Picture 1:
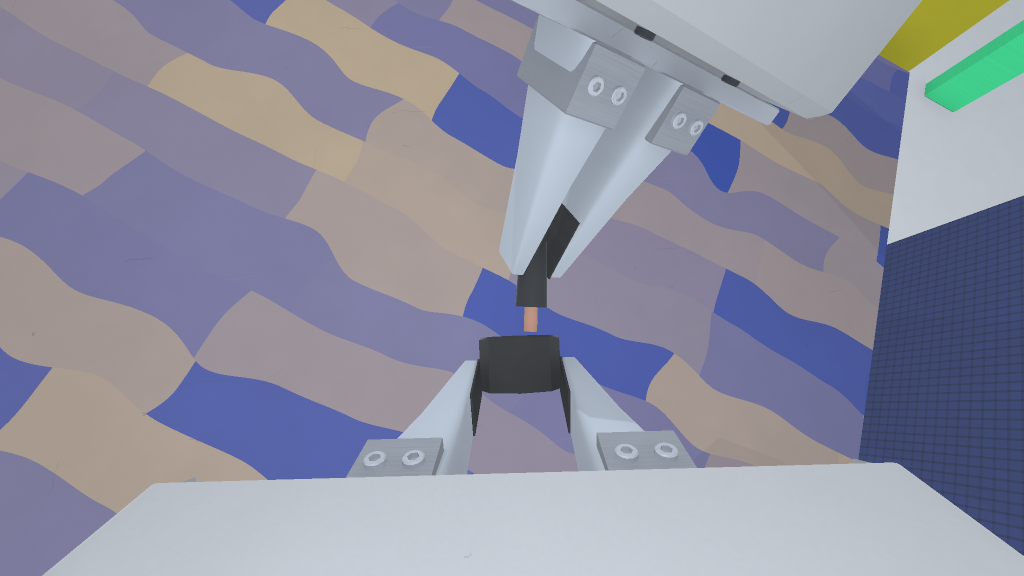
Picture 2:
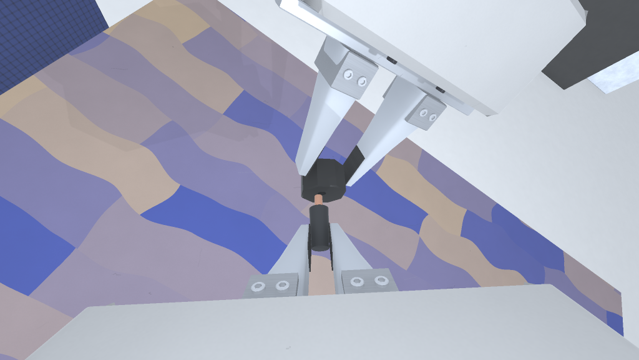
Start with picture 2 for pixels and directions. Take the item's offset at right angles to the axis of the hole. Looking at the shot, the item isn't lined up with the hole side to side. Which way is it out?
Left
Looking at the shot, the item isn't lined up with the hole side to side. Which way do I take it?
Right
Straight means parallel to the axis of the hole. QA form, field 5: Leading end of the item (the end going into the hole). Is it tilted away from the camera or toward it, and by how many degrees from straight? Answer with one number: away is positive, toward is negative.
8°
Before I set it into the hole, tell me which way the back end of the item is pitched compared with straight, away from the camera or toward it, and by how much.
Toward the camera by 8°
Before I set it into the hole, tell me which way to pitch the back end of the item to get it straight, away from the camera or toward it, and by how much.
Away from the camera by 8°
